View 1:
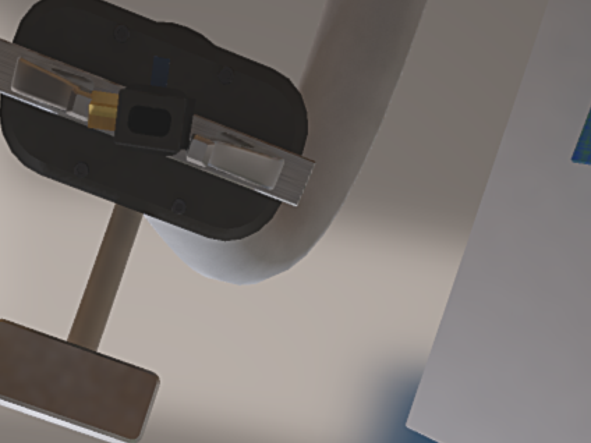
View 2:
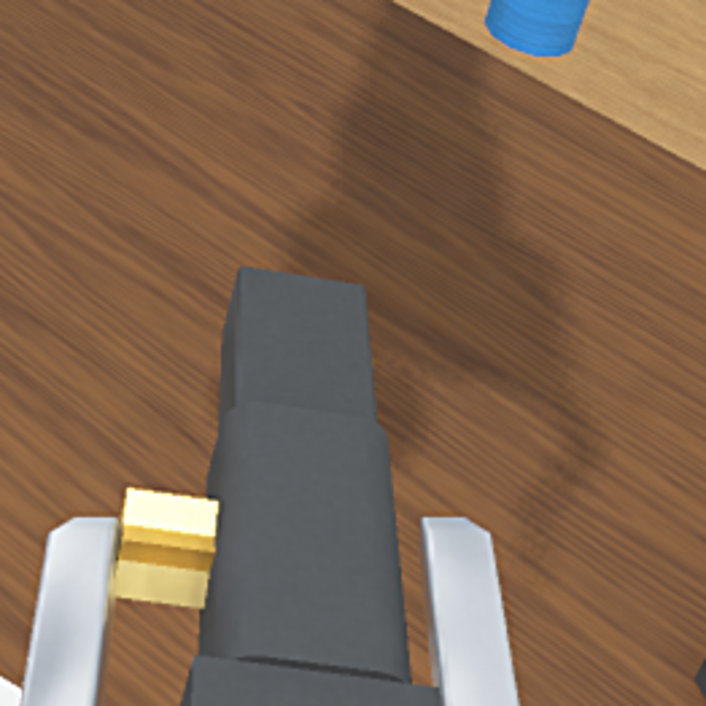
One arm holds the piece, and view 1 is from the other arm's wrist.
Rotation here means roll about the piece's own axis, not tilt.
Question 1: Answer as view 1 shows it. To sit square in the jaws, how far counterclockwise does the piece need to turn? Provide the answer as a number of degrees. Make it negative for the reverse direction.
-12

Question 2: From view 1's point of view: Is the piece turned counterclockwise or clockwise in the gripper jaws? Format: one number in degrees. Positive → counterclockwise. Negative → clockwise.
12
